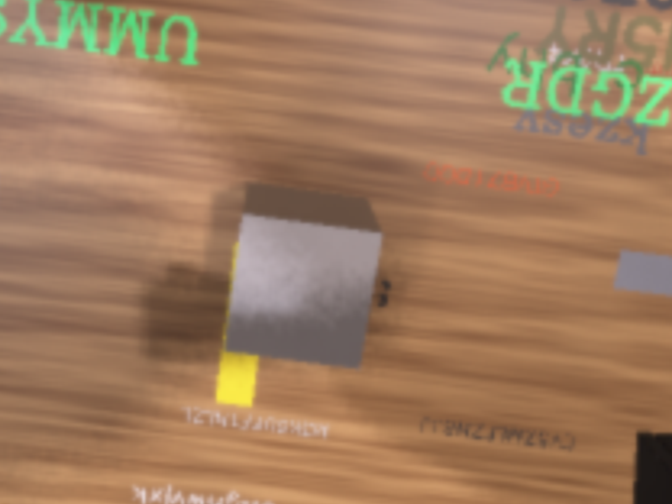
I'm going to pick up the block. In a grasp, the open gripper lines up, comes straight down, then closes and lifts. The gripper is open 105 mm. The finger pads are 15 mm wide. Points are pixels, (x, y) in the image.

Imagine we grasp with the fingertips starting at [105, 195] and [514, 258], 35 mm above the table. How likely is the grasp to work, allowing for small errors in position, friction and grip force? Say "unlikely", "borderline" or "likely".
borderline
